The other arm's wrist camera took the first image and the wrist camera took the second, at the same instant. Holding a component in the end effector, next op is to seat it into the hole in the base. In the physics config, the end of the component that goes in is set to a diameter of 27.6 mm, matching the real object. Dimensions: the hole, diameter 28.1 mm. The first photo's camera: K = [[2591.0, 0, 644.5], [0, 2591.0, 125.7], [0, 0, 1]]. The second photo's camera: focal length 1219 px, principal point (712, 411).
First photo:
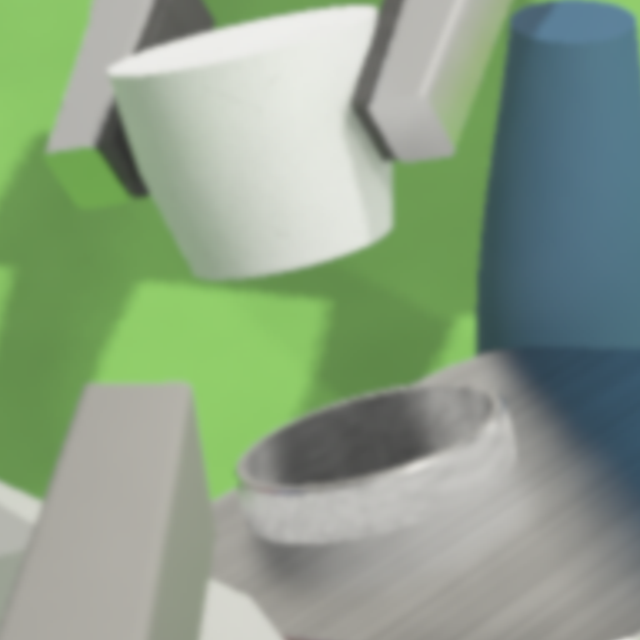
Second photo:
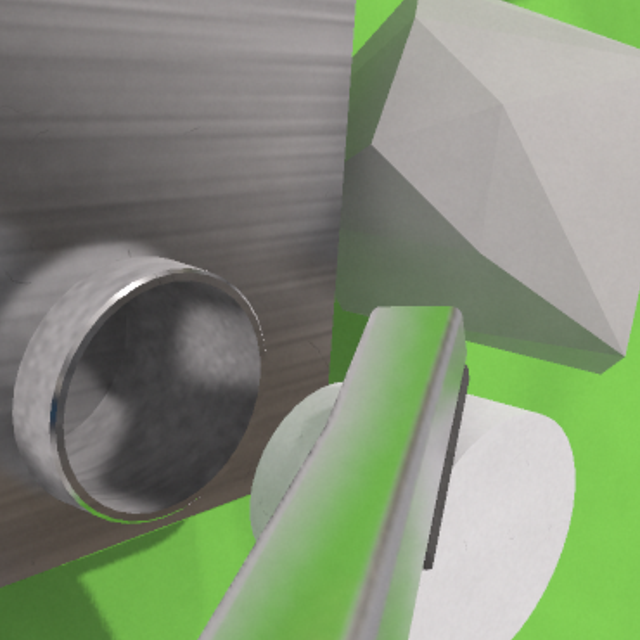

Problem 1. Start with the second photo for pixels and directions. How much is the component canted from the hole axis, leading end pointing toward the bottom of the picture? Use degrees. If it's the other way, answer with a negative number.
-1.7
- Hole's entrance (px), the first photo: (369, 434)
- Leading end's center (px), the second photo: (326, 475)
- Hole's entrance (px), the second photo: (170, 398)
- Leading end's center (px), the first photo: (292, 247)
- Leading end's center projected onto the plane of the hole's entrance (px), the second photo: (178, 419)
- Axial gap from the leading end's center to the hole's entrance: 22.3 mm
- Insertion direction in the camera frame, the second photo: [-0.89, -0.28, 0.35]
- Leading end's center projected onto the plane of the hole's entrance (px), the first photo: (342, 437)
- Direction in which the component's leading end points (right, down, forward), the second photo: [-0.87, -0.30, 0.38]
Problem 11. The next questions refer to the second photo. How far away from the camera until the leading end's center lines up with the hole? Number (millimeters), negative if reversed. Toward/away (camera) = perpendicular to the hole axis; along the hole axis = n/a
-2.6
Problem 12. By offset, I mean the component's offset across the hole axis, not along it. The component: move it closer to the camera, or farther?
Closer
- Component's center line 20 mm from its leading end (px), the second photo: (469, 536)
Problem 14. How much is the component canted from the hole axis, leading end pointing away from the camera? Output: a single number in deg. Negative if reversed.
1.5
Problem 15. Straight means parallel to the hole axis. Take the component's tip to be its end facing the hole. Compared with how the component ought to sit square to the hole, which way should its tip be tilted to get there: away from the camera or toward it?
Toward it
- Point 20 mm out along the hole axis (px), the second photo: (303, 448)
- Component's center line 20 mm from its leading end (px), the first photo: (250, 70)
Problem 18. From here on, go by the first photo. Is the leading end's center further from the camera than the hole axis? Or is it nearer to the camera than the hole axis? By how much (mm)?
Further, 1.3 mm
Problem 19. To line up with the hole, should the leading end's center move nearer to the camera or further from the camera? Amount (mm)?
Nearer, 1.3 mm
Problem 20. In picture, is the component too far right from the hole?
No
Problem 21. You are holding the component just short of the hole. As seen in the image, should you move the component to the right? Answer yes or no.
Yes
